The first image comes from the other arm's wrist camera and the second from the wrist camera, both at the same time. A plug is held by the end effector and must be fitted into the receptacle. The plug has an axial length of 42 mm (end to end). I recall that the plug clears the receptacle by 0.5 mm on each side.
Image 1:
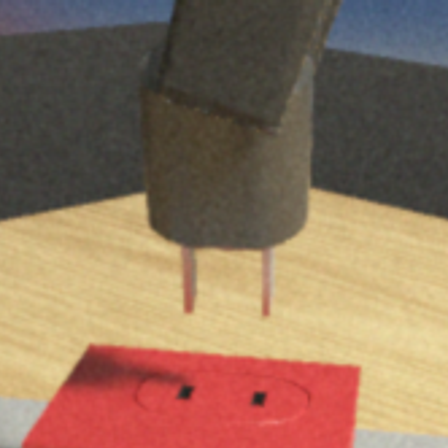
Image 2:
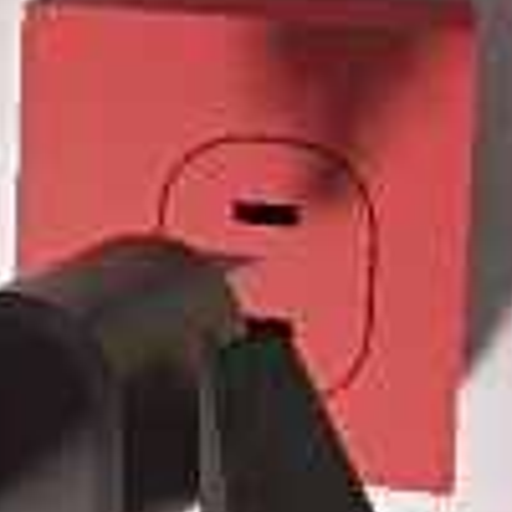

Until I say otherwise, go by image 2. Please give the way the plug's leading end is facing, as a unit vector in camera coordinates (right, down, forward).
[0.51, -0.02, 0.86]
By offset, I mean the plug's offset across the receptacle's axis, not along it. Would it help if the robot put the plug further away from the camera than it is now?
No
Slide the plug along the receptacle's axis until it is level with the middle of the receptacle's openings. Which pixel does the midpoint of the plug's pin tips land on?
(250, 275)
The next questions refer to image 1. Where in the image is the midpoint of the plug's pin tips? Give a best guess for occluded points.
(228, 306)
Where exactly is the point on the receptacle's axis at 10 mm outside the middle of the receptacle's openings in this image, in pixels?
(224, 339)
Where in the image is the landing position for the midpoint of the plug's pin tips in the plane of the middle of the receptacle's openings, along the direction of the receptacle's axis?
(224, 399)
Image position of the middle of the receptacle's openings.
(222, 395)
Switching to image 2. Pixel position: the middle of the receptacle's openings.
(263, 271)
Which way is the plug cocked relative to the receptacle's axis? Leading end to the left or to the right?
right
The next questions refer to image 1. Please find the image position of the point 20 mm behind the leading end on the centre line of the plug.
(227, 197)
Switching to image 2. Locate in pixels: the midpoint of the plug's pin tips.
(232, 321)
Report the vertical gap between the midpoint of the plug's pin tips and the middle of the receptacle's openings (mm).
16
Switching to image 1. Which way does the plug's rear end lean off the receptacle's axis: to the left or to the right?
left
